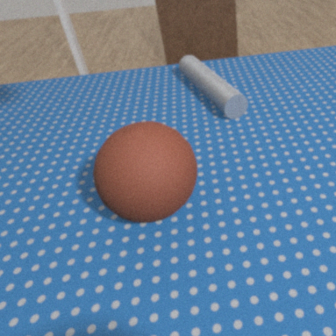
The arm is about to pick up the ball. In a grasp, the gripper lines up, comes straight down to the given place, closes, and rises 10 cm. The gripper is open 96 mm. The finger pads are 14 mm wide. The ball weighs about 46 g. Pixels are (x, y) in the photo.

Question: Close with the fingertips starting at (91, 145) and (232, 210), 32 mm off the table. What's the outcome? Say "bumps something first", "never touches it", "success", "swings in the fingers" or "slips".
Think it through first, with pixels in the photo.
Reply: Way in: clear.
The fingers overlap it by 20 mm from their tips.
Width at the pads: 50 mm
Once gripped, the pads press on it about 10° from head-on.
Weight: about 46 g
Center of mass: (147, 171), 4 mm horizontally from the middle of where it's gripped
The pads can hold that.
Answer: success
